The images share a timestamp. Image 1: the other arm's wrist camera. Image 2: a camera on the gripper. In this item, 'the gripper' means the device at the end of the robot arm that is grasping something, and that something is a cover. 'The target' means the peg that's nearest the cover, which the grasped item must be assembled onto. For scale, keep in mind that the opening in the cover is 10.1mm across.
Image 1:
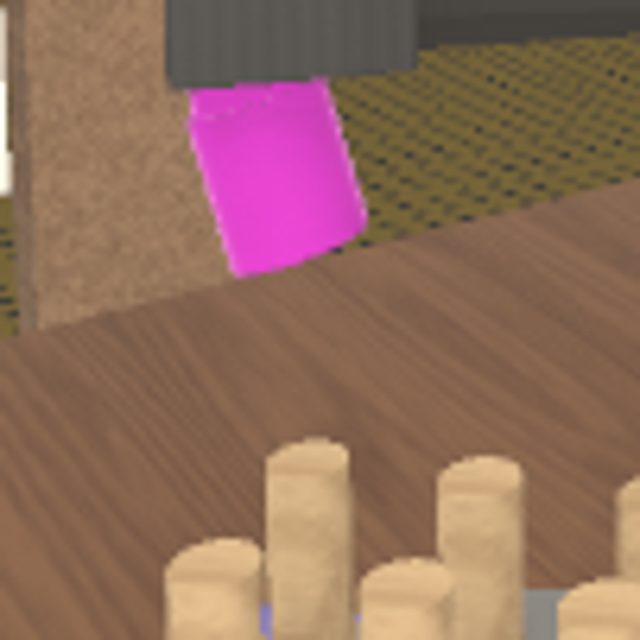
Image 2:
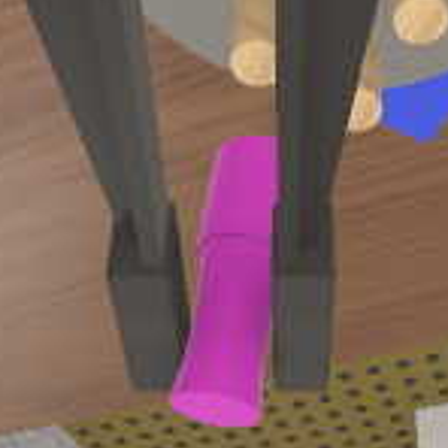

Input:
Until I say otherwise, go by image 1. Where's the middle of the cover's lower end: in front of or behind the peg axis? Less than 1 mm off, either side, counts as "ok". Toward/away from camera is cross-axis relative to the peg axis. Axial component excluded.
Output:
in front
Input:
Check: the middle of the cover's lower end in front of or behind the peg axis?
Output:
in front
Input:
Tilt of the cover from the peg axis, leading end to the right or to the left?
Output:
right
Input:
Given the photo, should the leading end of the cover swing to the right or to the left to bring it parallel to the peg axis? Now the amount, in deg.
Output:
left, 15°
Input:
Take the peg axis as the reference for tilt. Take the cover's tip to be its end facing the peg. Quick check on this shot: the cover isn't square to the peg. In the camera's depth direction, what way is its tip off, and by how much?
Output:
Toward the camera, 9°
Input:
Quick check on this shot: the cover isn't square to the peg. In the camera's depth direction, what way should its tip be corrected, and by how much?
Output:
Away from the camera, 9°
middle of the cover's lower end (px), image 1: [301, 246]
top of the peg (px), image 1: [307, 461]
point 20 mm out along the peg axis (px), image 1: [302, 302]
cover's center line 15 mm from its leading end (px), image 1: [264, 126]
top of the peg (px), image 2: [256, 63]
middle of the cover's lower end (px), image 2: [263, 164]
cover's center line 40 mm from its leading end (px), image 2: [221, 378]
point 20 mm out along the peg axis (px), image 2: [254, 135]
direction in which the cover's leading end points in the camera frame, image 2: [0.16, -0.94, 0.30]
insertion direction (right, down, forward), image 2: [0.00, -0.85, 0.53]
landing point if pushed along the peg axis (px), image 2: [265, 63]
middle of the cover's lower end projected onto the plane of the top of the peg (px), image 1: [307, 468]
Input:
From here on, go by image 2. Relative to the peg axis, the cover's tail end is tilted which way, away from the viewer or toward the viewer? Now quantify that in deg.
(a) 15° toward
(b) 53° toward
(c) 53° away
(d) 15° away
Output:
d
